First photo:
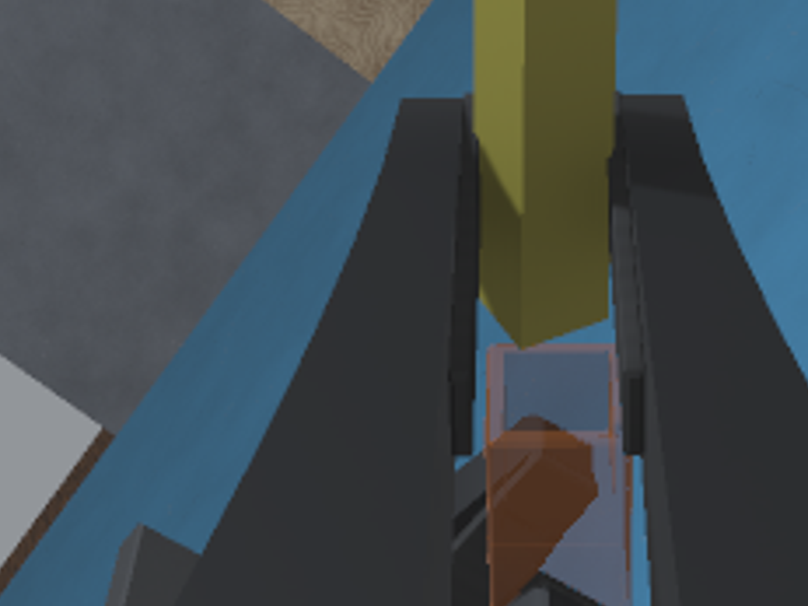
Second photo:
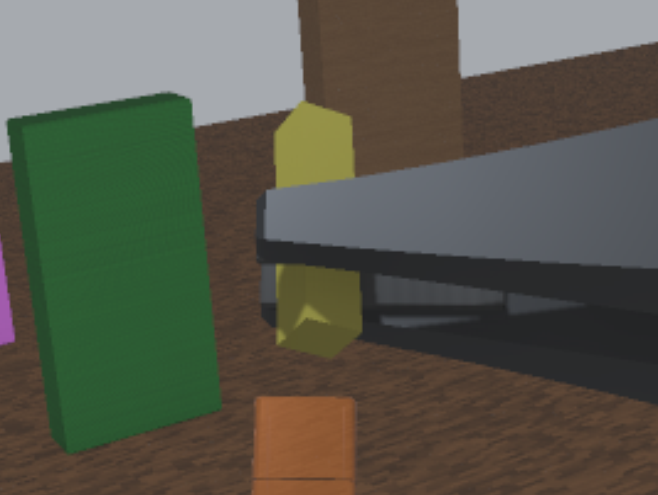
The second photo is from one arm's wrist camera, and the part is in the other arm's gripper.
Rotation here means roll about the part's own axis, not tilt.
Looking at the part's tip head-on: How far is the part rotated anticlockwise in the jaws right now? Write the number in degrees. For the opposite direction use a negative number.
-29
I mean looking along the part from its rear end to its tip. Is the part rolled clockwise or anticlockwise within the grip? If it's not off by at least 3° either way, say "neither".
Anticlockwise
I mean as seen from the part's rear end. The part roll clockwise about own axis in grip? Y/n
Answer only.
No
